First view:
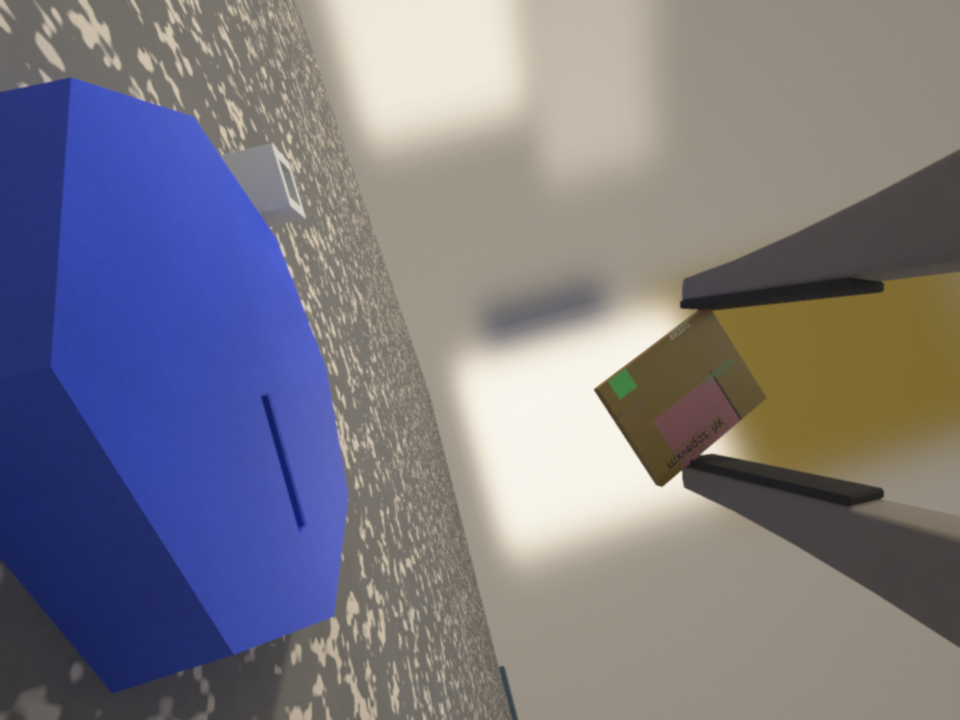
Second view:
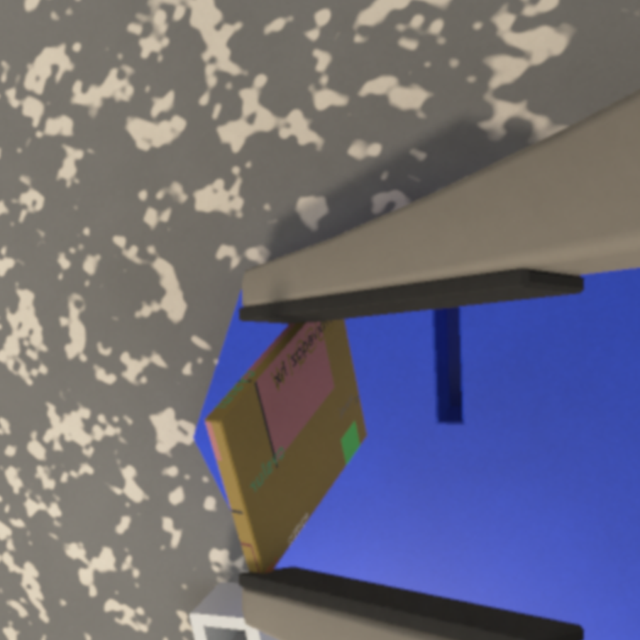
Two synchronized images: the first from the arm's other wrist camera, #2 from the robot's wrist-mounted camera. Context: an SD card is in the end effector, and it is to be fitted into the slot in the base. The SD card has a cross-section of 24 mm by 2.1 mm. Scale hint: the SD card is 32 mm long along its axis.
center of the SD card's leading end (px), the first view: (627, 438)
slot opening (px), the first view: (284, 461)
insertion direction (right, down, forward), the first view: [-0.96, 0.27, -0.09]
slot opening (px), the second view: (447, 359)
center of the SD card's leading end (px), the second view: (345, 363)
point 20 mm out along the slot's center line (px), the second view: (426, 384)
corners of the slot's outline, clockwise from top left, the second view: (433, 295), (458, 293), (462, 423), (437, 422)
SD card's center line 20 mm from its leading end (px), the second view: (281, 446)
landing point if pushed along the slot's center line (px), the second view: (440, 286)
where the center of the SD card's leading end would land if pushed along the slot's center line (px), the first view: (306, 535)
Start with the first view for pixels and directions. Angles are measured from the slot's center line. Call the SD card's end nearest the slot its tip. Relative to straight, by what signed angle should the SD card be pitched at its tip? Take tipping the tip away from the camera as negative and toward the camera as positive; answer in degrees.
-5°
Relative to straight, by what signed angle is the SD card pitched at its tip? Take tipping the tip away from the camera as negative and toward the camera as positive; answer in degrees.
+5°
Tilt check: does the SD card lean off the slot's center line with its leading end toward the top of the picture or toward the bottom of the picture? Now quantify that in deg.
20° down
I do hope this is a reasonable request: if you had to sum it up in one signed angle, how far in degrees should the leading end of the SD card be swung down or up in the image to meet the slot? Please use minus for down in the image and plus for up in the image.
+20°
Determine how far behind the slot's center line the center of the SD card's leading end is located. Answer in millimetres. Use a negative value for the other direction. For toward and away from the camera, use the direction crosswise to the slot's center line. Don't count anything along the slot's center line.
+3
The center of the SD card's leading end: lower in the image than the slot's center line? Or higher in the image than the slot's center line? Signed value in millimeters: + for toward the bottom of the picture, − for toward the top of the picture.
+14
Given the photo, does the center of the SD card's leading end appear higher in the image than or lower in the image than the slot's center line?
lower
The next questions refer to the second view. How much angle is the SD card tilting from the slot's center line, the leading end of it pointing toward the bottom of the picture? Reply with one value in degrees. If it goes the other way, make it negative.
-20
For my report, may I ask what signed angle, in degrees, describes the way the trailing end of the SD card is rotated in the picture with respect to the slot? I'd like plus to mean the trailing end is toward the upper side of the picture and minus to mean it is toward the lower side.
-20°
